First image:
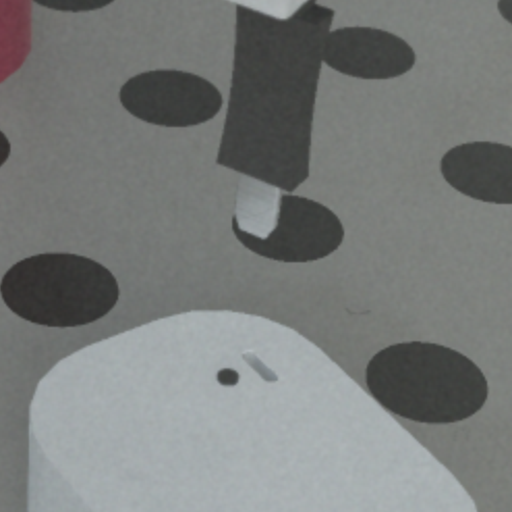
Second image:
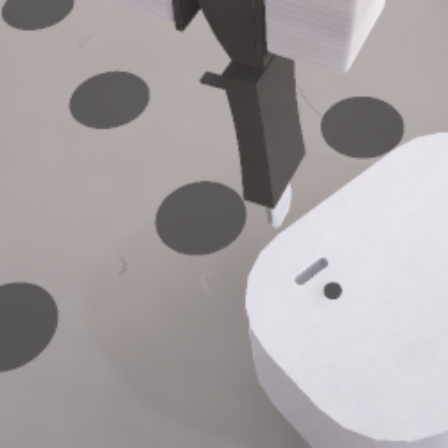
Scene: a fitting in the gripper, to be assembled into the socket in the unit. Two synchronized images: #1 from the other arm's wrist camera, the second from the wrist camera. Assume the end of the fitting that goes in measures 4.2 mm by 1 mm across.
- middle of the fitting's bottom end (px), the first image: [253, 232]
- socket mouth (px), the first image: [259, 366]
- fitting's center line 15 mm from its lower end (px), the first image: [274, 84]
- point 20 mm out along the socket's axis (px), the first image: [282, 185]
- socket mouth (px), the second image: [311, 271]
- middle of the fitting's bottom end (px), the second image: [281, 217]
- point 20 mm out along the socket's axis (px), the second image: [306, 154]
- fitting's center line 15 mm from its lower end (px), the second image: [266, 113]
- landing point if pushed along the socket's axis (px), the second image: [286, 287]
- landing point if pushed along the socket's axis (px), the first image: [240, 343]
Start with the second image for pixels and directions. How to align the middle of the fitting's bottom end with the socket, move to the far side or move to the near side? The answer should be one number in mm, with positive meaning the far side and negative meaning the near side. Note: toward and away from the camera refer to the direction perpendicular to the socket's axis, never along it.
1.9
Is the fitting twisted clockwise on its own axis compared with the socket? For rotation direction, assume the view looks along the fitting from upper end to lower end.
no
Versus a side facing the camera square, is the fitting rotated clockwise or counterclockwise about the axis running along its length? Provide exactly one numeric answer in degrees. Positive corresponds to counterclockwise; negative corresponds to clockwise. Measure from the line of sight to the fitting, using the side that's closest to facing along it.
-31
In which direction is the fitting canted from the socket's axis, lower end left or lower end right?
right
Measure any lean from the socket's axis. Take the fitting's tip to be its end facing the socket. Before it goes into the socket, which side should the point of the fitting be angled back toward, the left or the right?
It should be angled back toward the left.
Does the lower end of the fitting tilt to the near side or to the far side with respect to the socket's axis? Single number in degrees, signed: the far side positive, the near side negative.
-1
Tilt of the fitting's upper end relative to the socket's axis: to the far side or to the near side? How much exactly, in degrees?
1° to the far side
